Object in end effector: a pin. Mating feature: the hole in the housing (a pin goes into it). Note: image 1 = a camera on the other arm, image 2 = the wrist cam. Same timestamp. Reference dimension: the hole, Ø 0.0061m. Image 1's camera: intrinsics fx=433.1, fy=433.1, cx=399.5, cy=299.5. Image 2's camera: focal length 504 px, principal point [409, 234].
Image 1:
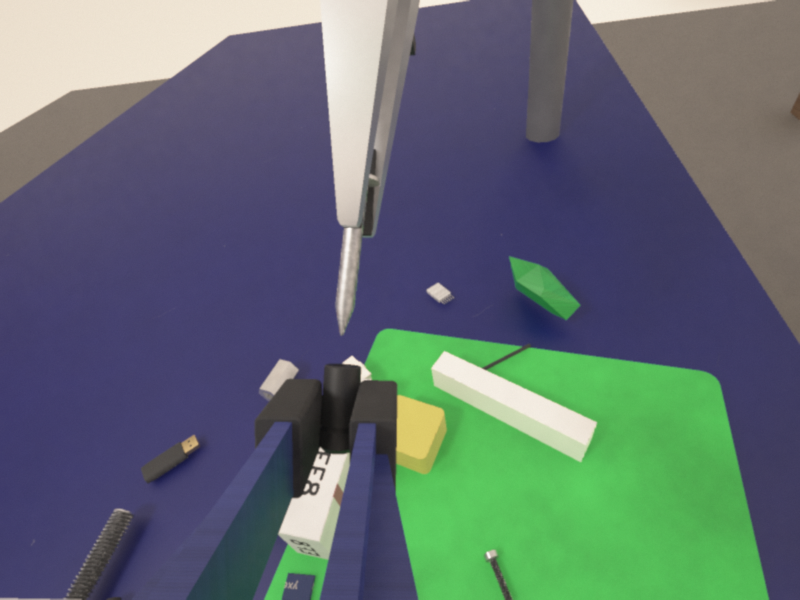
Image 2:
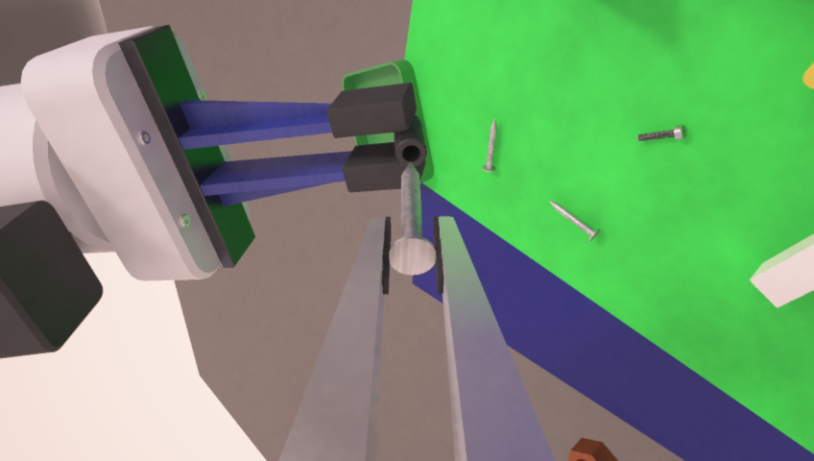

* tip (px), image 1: [341, 335]
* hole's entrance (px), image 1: [343, 365]
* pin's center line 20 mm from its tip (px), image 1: [349, 265]
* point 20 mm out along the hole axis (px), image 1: [348, 295]
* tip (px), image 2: [410, 163]
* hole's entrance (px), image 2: [411, 153]
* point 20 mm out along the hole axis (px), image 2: [415, 183]
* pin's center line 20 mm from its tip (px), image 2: [411, 199]
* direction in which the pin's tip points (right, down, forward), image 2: [-0.01, -0.62, 0.78]
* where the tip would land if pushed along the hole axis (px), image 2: [408, 151]
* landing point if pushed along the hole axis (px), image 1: [339, 365]

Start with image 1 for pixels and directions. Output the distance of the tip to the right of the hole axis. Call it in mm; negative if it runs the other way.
-1

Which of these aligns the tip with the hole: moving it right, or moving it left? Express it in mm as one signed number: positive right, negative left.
1

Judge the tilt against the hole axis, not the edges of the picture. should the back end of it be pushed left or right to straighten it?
left

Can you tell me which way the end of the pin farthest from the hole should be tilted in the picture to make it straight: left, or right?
Left

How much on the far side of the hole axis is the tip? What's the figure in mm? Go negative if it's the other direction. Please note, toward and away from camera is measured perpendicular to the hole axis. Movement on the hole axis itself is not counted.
-1

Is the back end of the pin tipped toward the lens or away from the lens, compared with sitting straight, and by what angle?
Toward the lens, 3°

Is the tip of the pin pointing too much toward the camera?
No

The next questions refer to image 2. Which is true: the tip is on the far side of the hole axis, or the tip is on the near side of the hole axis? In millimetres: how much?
1 mm to the near side
